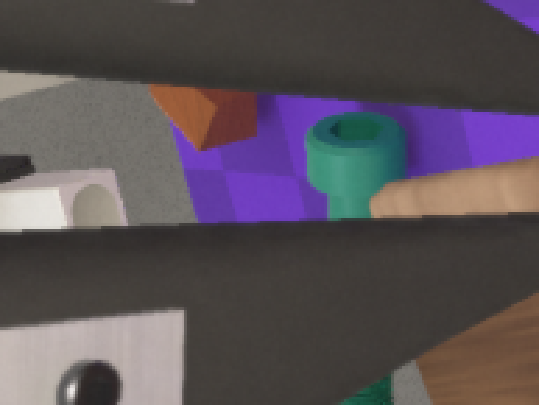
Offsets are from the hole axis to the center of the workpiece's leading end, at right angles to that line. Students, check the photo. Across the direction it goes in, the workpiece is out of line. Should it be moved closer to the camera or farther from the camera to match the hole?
Farther
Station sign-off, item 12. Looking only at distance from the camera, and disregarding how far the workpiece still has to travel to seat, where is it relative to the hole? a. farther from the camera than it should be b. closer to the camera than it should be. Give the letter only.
b
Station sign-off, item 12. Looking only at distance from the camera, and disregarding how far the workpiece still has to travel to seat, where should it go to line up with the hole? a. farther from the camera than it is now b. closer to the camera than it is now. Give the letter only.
a
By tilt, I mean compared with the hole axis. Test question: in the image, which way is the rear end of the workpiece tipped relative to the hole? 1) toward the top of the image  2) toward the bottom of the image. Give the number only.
1
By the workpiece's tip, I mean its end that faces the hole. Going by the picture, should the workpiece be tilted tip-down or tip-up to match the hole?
tip-up
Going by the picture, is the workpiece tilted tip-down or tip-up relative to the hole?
tip-down
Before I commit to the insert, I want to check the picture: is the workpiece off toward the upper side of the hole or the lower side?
It's off toward the lower side in the picture.
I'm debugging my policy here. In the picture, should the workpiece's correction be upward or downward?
Upward
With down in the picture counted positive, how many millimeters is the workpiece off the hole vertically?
1 mm
